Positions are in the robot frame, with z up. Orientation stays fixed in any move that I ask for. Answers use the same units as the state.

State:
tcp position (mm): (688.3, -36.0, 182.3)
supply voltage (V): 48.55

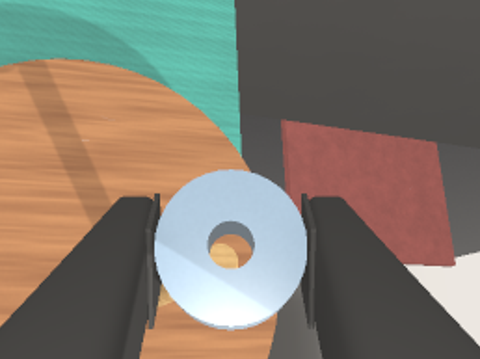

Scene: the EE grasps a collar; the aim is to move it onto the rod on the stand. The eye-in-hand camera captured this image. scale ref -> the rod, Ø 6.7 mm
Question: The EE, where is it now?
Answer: (688.3, -36.0, 182.3)

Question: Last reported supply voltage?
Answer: 48.55 V
